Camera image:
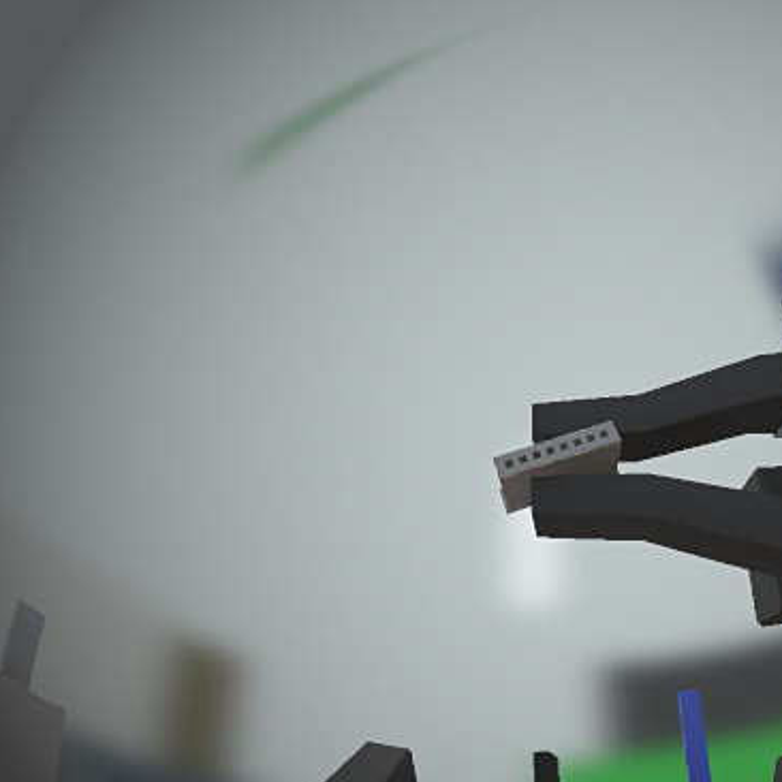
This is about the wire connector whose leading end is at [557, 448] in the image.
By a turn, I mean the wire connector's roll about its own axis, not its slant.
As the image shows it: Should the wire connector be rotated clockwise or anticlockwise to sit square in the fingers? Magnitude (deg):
Clockwise, 18 deg
